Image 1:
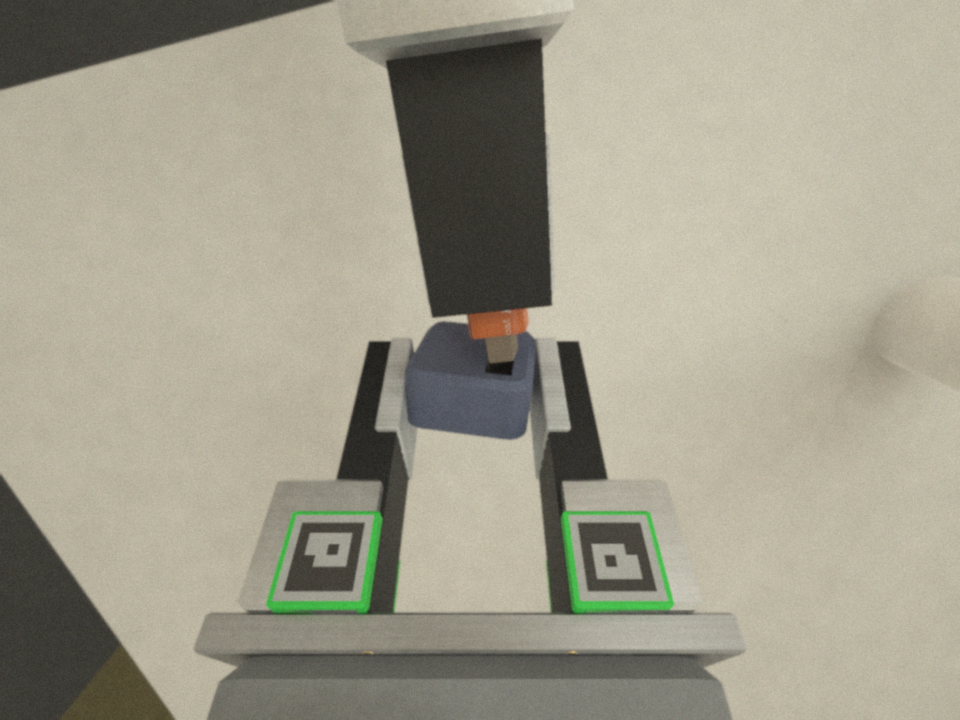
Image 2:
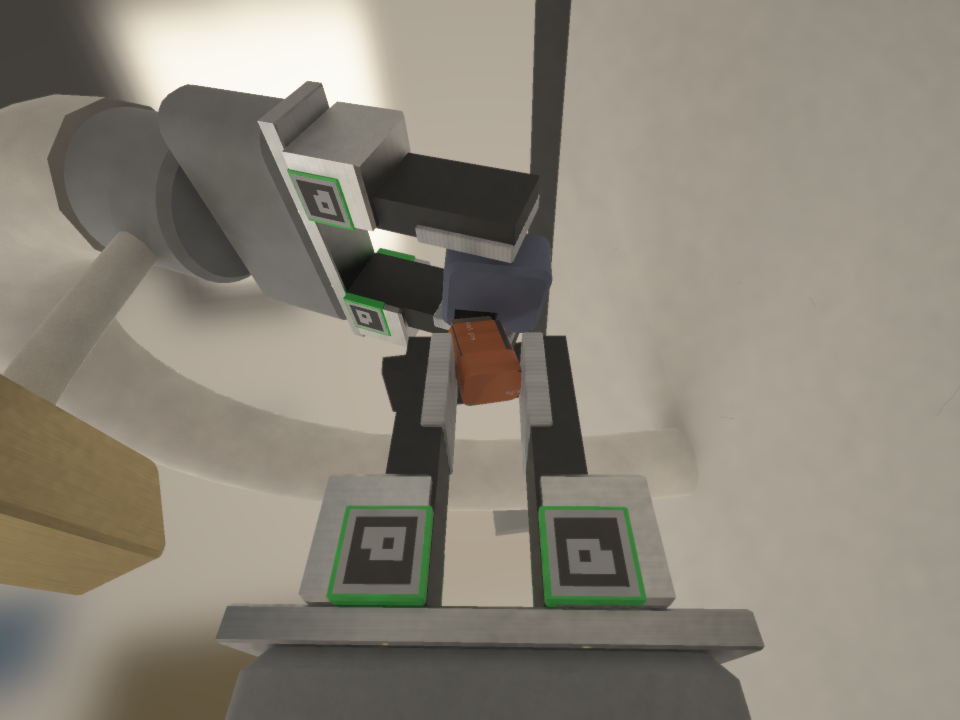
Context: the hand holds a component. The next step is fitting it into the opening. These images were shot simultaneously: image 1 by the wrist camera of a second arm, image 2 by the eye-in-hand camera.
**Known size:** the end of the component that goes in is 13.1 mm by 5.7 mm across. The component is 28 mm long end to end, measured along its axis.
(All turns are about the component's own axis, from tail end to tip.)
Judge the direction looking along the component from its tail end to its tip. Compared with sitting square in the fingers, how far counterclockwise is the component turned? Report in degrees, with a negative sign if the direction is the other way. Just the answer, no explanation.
-7

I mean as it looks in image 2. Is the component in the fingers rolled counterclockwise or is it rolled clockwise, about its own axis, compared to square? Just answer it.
Clockwise

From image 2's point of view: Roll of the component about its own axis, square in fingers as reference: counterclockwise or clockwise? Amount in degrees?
Clockwise, 7°

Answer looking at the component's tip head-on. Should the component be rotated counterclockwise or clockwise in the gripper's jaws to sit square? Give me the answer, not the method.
Clockwise
